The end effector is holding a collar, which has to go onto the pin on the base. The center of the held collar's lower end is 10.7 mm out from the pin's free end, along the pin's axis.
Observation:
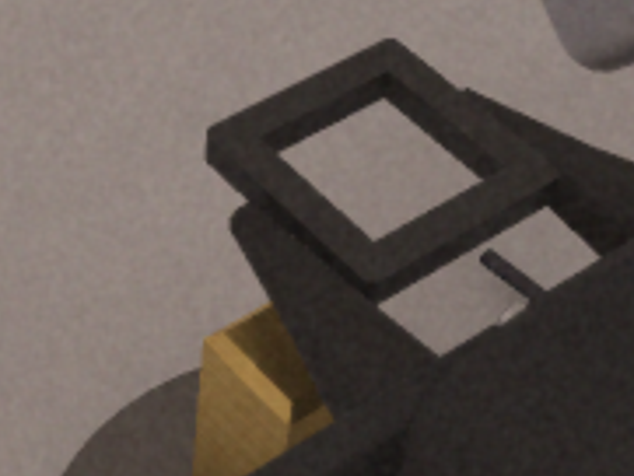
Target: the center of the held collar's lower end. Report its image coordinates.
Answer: (377, 179)

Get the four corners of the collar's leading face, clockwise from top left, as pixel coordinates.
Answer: (199, 157), (387, 62), (557, 201), (365, 313)

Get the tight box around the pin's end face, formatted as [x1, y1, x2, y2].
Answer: [222, 286, 375, 402]

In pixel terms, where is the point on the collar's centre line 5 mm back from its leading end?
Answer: (381, 155)

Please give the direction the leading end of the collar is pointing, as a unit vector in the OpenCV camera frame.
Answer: [-0.04, 0.68, 0.73]

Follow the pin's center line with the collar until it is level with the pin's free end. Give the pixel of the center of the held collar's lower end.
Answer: (368, 228)

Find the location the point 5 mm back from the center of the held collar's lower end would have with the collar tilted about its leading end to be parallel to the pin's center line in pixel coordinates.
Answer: (381, 155)

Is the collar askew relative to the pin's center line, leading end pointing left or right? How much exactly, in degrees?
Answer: 0 degrees

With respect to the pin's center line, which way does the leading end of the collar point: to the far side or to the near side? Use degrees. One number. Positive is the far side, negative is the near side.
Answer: 0

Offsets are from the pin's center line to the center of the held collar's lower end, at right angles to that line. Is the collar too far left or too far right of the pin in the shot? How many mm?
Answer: Right, 7.6 mm

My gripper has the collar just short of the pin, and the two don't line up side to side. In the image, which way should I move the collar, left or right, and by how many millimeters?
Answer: Left, 7.6 mm

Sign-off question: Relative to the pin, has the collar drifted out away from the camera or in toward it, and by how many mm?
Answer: Out away from the camera, 24.9 mm

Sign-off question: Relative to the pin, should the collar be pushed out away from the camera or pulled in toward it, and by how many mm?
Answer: In toward the camera, 24.9 mm

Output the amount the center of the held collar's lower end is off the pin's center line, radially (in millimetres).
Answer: 26.0
